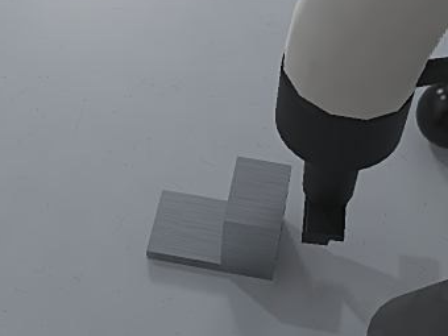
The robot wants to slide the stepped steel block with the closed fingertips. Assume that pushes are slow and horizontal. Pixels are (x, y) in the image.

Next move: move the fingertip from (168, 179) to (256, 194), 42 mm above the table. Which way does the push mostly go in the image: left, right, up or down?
right

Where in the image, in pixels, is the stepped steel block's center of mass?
(243, 221)

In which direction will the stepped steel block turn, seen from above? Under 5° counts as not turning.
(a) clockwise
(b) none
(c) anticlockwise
a
